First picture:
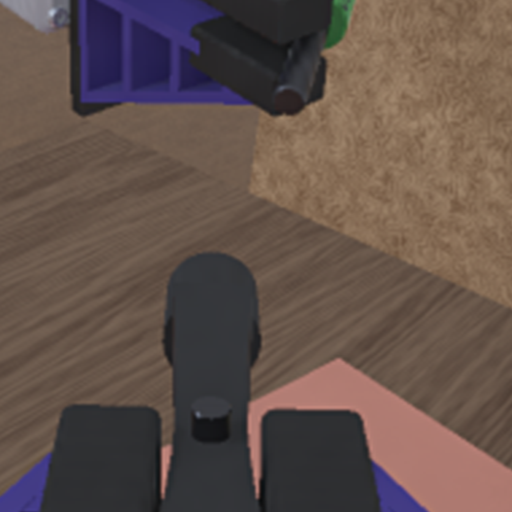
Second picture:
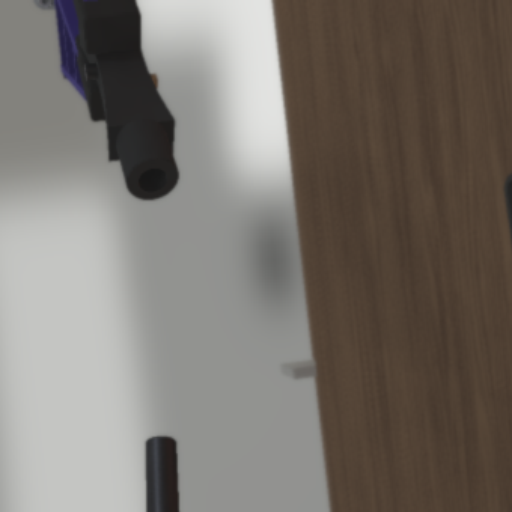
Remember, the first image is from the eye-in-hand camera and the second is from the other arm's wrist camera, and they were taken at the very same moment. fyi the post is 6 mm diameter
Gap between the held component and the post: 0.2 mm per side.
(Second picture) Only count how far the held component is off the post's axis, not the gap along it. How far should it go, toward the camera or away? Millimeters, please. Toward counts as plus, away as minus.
-1 mm
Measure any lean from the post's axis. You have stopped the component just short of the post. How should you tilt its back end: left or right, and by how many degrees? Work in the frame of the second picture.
Right, 10°
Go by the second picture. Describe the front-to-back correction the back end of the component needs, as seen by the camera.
Leaning toward the camera
